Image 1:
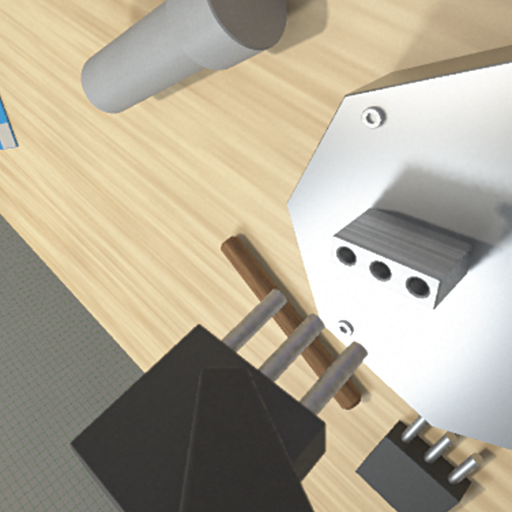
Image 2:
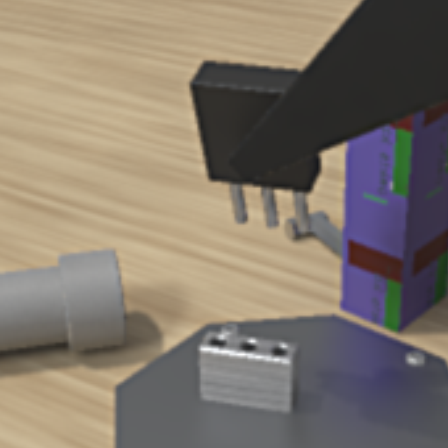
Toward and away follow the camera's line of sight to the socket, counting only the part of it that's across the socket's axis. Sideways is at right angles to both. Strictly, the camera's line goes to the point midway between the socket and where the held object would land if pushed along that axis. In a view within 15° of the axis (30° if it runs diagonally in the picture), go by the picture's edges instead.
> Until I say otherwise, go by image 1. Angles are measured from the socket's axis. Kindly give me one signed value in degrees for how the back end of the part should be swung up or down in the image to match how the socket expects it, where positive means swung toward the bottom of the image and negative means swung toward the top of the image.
-4.3°

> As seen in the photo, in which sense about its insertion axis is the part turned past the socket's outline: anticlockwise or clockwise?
clockwise

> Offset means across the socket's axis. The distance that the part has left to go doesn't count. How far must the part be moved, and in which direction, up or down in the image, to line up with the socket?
1 mm down

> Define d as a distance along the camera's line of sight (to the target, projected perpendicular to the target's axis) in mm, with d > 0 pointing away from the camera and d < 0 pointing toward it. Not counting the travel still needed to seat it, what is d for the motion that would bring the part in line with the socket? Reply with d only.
9

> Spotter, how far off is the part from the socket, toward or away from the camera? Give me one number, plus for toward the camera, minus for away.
+9 mm

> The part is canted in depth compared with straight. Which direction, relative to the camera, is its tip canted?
Toward the camera

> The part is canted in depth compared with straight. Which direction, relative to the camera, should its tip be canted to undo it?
Away from the camera
